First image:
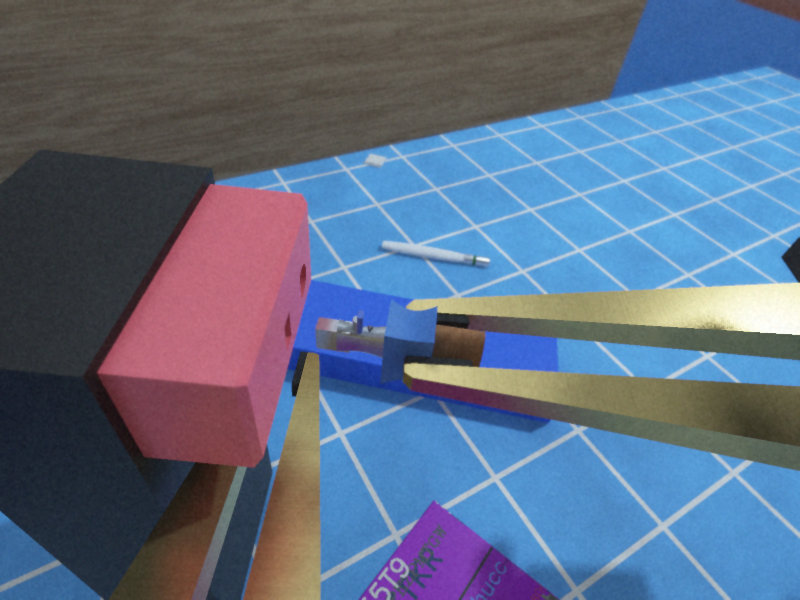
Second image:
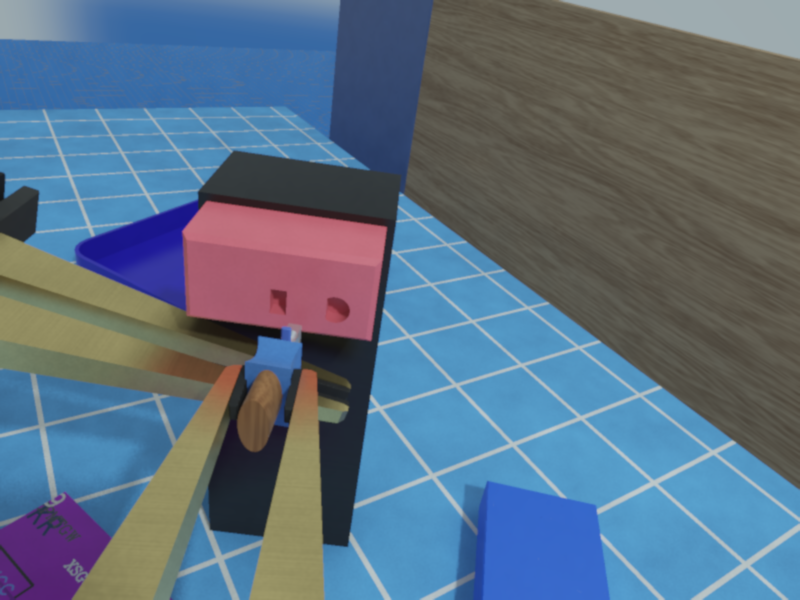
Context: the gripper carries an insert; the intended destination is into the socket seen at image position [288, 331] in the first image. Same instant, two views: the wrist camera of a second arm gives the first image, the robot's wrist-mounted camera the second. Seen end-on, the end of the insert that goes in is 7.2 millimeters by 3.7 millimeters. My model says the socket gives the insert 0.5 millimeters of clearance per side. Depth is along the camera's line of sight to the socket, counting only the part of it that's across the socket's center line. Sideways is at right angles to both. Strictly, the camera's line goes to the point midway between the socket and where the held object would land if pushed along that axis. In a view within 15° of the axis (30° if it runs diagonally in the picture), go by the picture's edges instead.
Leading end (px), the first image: [317, 332]
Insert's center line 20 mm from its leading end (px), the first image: [399, 344]
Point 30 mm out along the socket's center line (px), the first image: [421, 345]
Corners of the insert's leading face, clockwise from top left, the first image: [318, 317], [319, 336], [316, 348], [315, 328]
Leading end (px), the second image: [294, 334]
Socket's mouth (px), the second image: [278, 302]
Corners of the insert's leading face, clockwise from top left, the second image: [288, 322], [301, 324], [300, 345], [287, 343]
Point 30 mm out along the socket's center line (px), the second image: [252, 365]
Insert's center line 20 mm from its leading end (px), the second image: [275, 376]
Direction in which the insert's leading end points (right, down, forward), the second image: [0.10, -0.50, 0.86]
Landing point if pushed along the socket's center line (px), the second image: [298, 323]
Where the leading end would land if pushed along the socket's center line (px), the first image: [295, 330]

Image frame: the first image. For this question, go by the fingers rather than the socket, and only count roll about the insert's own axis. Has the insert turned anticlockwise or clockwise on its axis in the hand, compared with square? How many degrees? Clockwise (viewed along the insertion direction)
3 deg clockwise

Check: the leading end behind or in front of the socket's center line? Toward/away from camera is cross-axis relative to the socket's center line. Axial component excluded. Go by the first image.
Behind

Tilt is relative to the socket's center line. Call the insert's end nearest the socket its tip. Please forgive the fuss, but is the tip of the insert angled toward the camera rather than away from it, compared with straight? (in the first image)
No

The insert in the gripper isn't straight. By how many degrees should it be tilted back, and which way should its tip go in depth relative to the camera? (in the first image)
3°, tip toward the camera

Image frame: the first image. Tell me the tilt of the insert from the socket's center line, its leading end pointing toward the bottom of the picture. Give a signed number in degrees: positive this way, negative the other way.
-2

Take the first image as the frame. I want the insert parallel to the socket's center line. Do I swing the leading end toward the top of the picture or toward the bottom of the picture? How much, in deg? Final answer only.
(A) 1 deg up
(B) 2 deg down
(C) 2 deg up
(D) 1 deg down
B

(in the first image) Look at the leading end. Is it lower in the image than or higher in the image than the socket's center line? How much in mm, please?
0.5 mm higher
